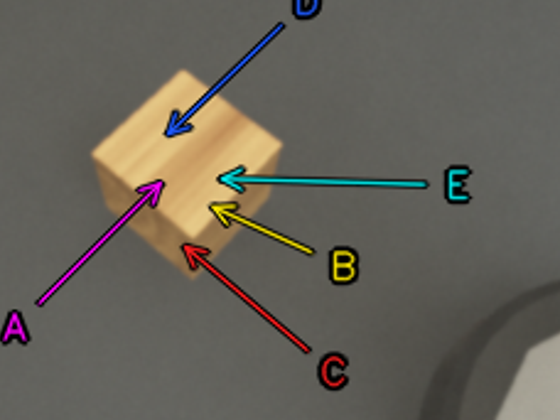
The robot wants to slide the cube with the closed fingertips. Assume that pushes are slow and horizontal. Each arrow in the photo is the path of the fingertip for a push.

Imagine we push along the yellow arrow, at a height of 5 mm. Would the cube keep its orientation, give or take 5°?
Yes.
